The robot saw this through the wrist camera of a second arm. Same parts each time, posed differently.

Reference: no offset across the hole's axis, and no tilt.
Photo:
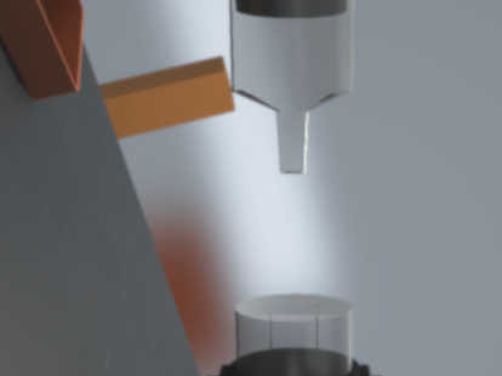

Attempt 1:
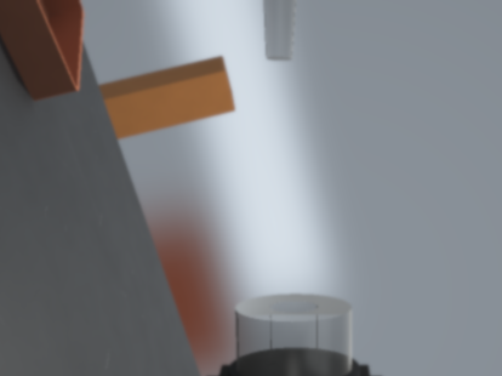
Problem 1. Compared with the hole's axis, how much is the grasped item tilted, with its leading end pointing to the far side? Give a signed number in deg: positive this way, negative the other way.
-4.2
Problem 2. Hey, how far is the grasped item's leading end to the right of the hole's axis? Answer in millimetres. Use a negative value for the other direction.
-2
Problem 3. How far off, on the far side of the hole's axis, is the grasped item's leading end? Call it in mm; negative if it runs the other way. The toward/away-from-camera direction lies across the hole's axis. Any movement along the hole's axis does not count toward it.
-1
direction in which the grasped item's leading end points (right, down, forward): [-0.02, 0.99, 0.15]

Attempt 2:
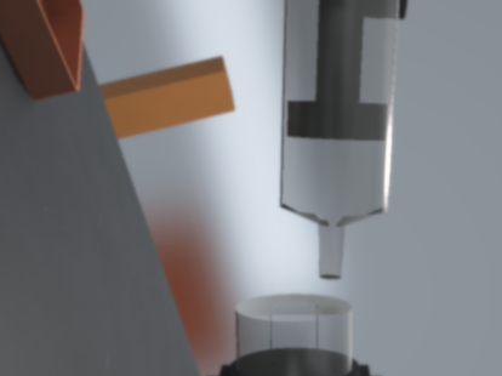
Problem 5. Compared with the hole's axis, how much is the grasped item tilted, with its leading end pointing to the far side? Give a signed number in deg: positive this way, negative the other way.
+1.0
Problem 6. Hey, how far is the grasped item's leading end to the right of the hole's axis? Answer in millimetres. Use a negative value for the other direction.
+6
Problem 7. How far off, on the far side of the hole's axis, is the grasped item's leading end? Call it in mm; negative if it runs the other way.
+10
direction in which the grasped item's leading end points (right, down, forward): [-0.04, 0.97, 0.24]

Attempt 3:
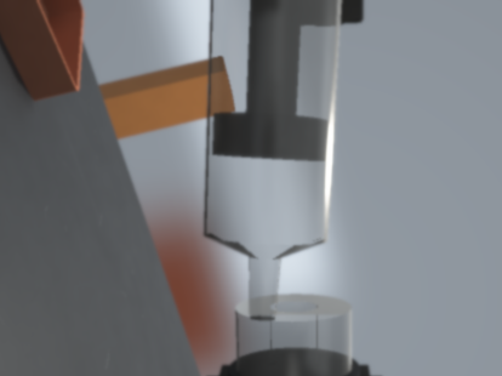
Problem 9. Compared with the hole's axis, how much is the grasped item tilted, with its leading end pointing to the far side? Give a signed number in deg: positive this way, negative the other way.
-3.3
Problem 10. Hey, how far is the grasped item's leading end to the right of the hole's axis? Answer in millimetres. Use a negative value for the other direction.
-5
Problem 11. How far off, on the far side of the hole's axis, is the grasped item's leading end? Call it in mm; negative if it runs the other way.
-9
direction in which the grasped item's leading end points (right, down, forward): [-0.05, 0.98, 0.16]

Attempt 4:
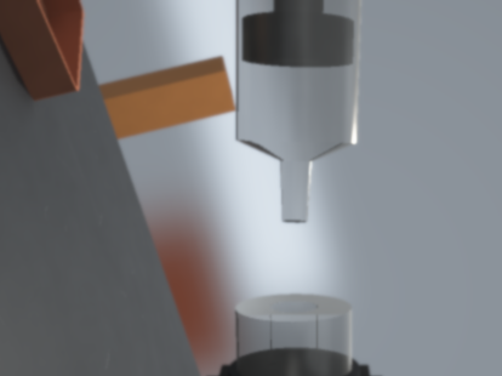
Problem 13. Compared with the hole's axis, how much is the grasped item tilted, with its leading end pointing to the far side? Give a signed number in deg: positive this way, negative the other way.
-1.0
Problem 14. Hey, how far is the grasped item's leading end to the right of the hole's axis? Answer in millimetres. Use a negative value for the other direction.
0
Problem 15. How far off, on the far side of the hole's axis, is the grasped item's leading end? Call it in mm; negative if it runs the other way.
-2
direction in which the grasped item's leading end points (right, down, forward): [-0.02, 0.98, 0.21]

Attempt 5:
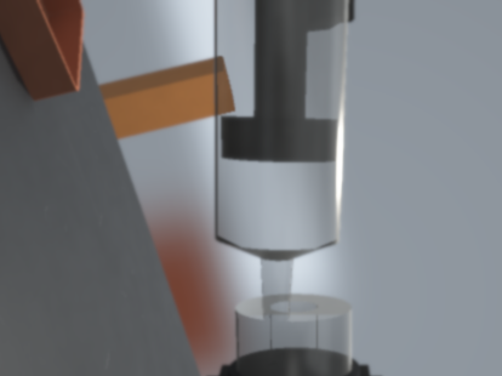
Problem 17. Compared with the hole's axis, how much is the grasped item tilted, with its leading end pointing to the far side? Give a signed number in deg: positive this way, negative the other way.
+0.9
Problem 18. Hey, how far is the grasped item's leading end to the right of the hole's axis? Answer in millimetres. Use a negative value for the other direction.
-3
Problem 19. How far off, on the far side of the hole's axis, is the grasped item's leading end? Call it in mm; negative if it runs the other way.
-8
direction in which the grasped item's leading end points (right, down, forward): [-0.03, 0.97, 0.24]

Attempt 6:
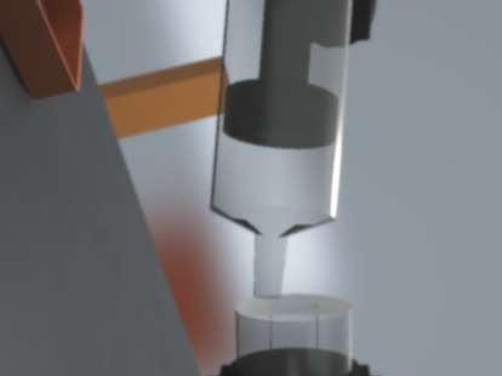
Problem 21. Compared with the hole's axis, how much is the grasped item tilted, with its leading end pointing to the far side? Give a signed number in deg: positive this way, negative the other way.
-14.5
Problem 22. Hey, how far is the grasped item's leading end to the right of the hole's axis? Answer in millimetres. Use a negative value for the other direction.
-4
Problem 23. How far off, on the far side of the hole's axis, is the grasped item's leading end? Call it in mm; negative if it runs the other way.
-12
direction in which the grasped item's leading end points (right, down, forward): [-0.07, 1.00, -0.03]
